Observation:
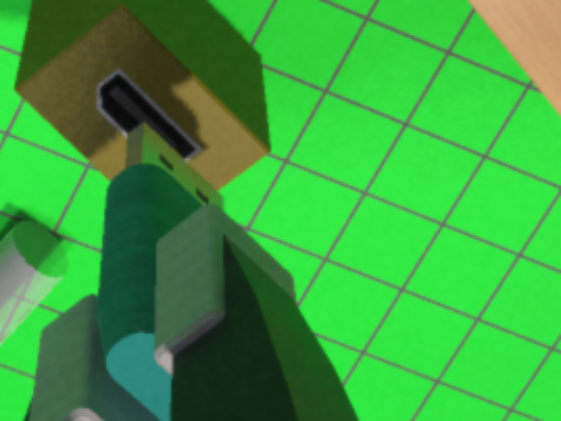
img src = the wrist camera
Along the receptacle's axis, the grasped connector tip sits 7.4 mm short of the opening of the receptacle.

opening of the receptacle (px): (143, 122)
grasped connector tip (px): (170, 169)
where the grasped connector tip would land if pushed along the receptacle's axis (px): (170, 133)
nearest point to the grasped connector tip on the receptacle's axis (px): (141, 157)

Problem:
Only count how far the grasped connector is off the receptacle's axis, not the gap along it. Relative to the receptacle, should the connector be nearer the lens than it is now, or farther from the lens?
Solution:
Nearer
